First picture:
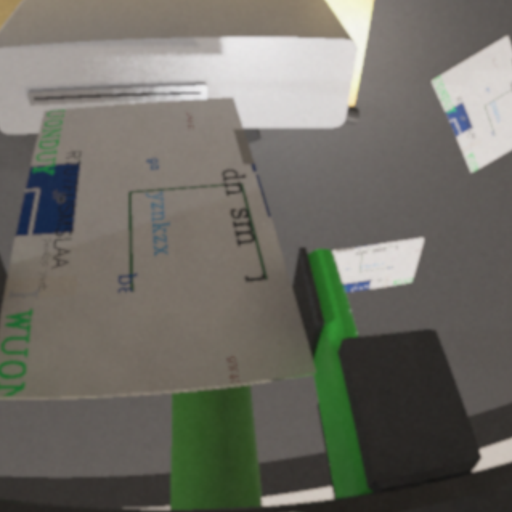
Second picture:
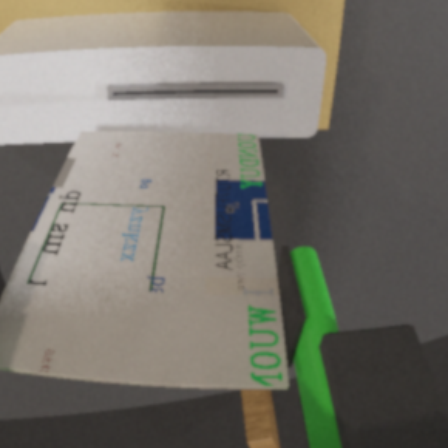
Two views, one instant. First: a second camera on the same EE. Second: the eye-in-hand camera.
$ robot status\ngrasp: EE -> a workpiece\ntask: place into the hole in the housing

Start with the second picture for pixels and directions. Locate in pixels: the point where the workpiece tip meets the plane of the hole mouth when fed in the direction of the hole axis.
(168, 110)

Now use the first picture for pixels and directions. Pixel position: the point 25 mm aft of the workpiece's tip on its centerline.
(139, 157)

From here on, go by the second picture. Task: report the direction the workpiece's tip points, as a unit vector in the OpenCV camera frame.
[0.05, -0.56, 0.83]

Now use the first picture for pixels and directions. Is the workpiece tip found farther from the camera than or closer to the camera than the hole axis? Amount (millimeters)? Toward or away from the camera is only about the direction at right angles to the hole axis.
8.5 mm closer

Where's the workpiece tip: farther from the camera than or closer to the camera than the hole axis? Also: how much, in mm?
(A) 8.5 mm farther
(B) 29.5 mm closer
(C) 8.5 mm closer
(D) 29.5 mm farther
C

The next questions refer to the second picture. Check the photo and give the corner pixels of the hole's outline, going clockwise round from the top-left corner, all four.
(115, 91), (275, 89), (275, 93), (116, 95)

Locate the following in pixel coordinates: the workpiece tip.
(168, 132)

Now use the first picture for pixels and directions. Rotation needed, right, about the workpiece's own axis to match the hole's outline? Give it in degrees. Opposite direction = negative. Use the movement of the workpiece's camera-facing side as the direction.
0

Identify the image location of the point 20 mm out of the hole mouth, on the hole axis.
(107, 131)

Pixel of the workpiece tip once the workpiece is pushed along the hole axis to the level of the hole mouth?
(142, 76)

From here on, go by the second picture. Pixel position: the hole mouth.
(196, 91)

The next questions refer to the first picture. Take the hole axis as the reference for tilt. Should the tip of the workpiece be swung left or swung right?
It should be swung right.

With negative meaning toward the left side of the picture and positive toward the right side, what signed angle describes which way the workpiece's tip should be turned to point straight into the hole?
+5°

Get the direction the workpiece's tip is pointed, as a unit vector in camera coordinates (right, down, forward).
[-0.12, -0.65, 0.75]

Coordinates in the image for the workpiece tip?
(138, 103)

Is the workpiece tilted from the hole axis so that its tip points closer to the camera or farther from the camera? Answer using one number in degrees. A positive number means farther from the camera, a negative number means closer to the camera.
1

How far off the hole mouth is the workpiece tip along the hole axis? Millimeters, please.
16.2 mm

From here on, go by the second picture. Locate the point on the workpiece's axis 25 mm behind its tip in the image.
(159, 178)

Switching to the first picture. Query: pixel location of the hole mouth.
(115, 95)

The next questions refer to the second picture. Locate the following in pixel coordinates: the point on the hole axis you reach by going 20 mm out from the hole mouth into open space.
(199, 118)
